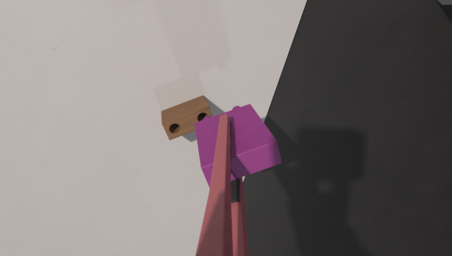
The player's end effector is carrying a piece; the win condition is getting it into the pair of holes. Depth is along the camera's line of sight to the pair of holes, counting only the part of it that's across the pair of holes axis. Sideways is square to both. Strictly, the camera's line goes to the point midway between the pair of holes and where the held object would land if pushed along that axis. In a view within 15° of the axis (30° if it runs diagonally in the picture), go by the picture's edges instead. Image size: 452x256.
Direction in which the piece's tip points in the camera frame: [-0.17, -0.42, 0.89]
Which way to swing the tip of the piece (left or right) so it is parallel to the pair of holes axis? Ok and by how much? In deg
4° left
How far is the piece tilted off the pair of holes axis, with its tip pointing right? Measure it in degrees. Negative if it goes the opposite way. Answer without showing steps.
+4
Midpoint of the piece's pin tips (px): (222, 114)
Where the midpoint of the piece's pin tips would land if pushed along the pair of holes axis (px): (220, 111)
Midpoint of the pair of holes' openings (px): (189, 123)
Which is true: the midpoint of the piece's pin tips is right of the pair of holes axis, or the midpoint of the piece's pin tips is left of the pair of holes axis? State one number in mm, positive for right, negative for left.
+21
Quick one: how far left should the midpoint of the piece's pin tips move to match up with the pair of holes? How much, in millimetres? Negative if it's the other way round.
+21
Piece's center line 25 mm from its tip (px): (229, 133)
